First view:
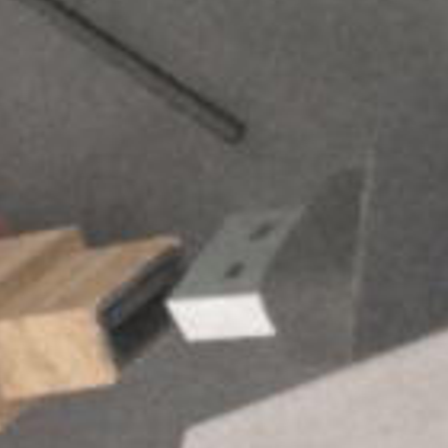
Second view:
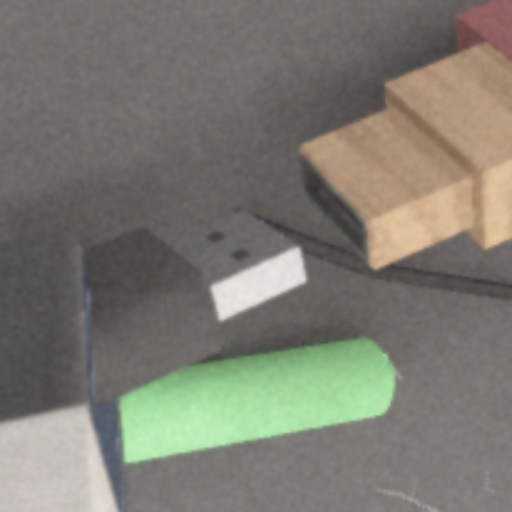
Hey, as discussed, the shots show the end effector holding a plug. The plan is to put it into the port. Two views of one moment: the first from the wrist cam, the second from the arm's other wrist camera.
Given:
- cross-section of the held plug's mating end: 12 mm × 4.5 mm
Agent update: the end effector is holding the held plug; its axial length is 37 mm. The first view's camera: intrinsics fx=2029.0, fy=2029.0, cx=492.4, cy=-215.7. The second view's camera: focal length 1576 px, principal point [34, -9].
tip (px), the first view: [208, 276]
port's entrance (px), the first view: [148, 306]
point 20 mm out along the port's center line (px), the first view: [329, 276]
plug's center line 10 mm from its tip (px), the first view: [298, 268]
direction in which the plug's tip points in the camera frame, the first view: [-0.85, 0.19, 0.50]
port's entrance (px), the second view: [333, 207]
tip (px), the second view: [275, 243]
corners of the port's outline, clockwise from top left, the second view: [303, 160], [363, 223], [365, 256], [306, 192]
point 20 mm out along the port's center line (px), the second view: [173, 276]
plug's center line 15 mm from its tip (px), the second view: [157, 296]
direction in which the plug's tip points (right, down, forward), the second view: [0.89, -0.33, 0.30]
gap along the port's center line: 7.5 mm
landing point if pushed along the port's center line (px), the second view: [334, 218]
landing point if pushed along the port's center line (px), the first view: [142, 287]
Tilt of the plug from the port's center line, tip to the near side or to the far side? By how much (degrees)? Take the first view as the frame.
2° to the far side
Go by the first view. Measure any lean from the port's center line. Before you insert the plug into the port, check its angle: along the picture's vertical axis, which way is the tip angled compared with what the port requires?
Up
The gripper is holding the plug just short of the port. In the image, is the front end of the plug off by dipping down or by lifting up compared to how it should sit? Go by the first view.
up
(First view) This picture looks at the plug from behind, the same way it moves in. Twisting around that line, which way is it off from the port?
Counterclockwise.
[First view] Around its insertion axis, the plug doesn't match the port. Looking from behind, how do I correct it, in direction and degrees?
Clockwise by 14°
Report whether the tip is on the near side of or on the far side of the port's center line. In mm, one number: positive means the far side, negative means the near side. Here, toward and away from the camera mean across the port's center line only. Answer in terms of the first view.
-0.5
